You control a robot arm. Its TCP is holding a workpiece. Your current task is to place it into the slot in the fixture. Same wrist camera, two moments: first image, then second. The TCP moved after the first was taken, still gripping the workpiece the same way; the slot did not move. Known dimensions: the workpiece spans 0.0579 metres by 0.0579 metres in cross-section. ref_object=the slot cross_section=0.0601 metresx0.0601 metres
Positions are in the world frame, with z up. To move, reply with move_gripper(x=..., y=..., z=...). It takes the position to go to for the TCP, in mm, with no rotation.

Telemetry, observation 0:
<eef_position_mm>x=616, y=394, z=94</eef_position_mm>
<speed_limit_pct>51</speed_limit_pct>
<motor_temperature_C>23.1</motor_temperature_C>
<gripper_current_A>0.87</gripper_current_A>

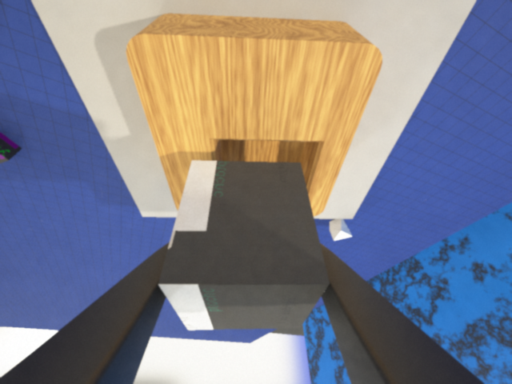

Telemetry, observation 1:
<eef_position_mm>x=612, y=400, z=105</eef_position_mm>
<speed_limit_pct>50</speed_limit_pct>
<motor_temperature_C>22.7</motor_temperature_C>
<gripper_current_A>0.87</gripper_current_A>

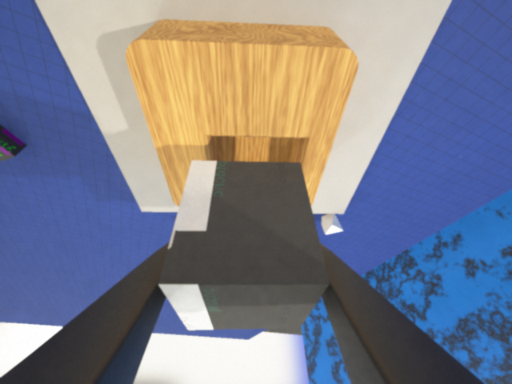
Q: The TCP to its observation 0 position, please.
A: move_gripper(x=616, y=394, z=94)
